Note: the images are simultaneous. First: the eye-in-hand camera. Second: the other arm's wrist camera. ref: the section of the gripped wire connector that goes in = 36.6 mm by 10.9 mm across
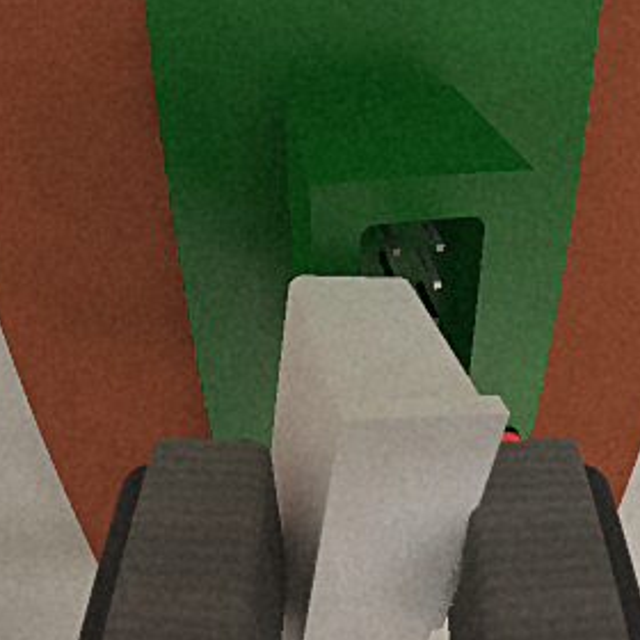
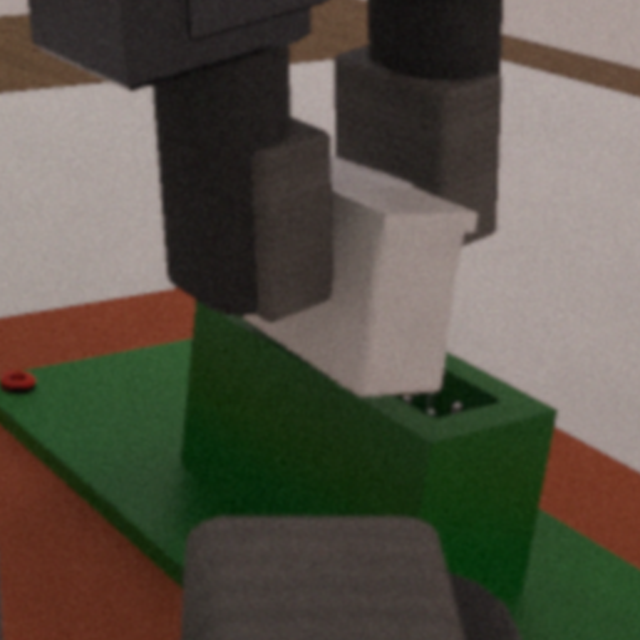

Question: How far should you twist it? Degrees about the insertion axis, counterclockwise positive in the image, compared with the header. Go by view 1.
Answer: +10.1

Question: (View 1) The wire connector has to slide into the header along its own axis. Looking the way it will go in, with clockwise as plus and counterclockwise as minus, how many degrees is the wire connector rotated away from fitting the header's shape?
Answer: +10.1°

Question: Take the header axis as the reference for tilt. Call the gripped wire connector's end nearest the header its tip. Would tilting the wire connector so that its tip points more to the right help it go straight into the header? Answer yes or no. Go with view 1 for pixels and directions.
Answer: yes

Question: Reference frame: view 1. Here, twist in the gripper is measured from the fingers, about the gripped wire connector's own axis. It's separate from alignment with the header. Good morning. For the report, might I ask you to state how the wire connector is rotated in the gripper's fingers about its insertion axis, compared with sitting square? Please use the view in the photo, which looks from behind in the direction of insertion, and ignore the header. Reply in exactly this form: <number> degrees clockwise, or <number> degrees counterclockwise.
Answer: 9.1 degrees clockwise

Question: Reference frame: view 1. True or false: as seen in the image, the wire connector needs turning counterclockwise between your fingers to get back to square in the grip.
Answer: True

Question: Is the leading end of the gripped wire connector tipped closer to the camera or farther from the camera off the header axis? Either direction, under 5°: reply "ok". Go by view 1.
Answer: ok

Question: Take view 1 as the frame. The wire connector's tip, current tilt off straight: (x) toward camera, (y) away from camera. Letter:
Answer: y

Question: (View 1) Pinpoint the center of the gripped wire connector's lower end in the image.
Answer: [325, 439]

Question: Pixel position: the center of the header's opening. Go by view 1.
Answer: [416, 380]

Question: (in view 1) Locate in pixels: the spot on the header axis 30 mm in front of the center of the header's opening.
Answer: [509, 631]

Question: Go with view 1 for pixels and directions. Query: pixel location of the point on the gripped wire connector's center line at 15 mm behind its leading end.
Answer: [362, 552]

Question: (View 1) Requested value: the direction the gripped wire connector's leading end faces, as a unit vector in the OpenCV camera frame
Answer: [-0.25, -0.51, 0.82]

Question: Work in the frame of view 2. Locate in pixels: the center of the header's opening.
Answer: [363, 350]

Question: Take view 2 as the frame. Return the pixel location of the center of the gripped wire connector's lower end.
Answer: [318, 341]

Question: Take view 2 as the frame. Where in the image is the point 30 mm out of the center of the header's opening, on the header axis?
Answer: [395, 120]

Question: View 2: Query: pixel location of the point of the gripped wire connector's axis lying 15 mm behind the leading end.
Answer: [333, 220]

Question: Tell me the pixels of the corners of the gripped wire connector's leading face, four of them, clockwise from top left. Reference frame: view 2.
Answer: [211, 297], [285, 295], [443, 391], [358, 397]

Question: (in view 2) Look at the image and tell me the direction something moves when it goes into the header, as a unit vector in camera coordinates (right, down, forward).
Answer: [-0.06, 0.93, 0.35]

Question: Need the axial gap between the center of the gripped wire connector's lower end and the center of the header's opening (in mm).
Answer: 4.1

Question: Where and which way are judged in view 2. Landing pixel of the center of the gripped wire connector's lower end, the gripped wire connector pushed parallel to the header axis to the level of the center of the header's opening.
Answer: [314, 371]

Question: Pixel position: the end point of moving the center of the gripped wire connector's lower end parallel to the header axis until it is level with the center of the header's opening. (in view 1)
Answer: [319, 411]

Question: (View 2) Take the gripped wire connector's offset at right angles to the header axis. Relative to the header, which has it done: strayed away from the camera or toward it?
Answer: toward

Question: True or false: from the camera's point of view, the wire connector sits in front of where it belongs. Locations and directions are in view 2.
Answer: True

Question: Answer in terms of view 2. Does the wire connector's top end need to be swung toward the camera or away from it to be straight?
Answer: The top end needs to be swung toward the camera.

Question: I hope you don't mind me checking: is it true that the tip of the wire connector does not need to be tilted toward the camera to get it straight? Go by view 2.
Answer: Yes
